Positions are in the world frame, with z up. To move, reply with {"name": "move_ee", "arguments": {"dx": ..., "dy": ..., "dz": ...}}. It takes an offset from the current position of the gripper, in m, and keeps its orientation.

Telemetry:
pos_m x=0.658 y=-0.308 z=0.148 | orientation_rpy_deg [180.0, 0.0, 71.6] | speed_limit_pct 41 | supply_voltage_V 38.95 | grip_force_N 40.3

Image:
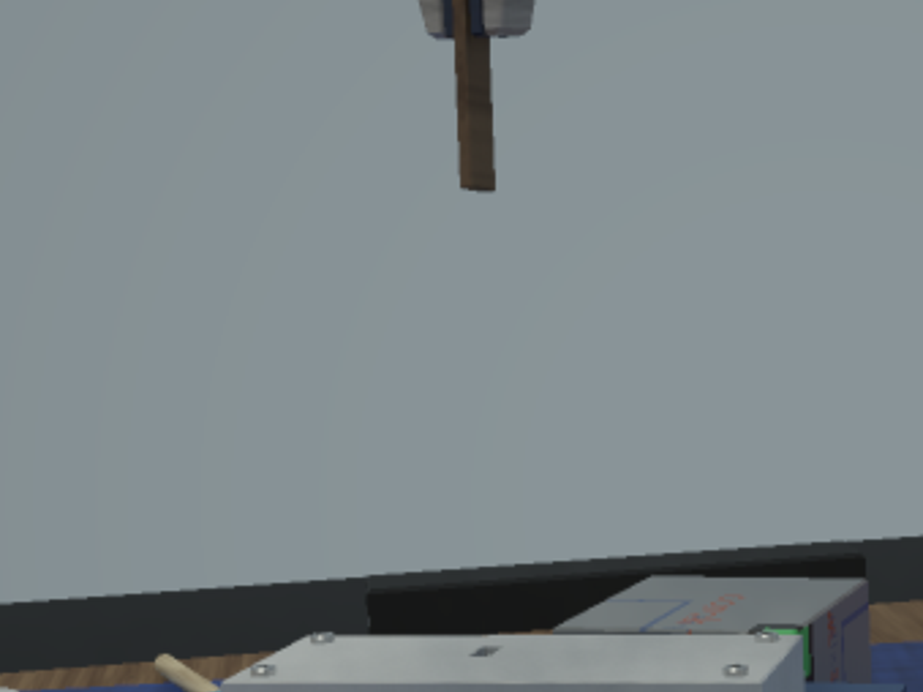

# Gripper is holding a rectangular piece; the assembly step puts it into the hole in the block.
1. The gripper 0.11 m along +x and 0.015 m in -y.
{"name": "move_ee", "arguments": {"dx": 0.110, "dy": -0.015, "dz": 0.000}}
